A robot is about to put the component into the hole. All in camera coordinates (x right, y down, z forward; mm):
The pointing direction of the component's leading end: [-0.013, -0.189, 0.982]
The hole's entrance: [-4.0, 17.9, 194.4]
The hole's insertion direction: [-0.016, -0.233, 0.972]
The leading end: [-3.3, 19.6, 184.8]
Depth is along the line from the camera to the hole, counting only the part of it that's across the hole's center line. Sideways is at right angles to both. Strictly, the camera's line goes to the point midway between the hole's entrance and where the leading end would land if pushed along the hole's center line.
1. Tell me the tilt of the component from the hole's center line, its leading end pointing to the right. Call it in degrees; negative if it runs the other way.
0

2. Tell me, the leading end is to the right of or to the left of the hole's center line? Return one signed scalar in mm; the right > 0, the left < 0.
0.6

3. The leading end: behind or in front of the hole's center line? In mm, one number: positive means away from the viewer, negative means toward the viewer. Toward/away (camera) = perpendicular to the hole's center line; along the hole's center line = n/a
-0.7

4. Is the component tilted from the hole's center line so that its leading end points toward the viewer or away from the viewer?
away
